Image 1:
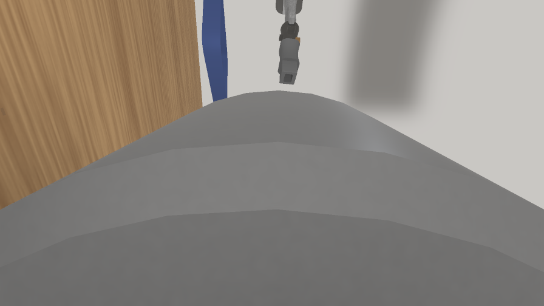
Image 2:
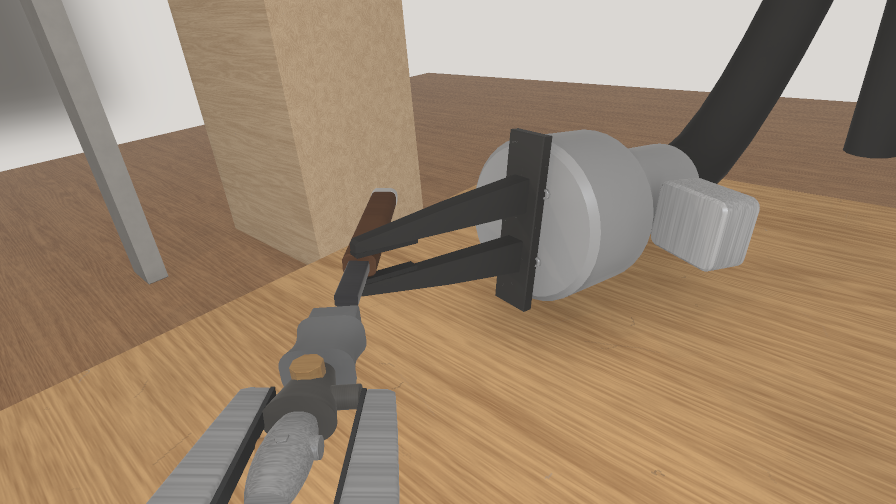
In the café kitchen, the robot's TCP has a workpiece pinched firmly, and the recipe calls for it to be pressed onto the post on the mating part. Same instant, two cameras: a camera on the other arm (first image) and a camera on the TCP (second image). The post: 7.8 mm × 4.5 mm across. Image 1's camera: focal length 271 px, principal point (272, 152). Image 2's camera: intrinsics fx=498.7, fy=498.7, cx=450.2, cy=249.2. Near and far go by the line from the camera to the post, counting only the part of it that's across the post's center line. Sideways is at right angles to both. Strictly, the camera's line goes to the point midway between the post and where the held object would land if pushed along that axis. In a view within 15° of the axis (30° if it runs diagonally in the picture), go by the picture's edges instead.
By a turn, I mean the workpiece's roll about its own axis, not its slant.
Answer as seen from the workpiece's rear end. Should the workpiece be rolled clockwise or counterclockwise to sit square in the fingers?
clockwise
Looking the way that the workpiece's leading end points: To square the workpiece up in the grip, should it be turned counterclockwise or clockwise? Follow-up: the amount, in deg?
clockwise, 5°
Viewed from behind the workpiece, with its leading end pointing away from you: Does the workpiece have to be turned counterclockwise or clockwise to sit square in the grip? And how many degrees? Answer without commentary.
clockwise, 5°
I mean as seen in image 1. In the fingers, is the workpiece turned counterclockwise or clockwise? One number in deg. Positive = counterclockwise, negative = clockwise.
-5
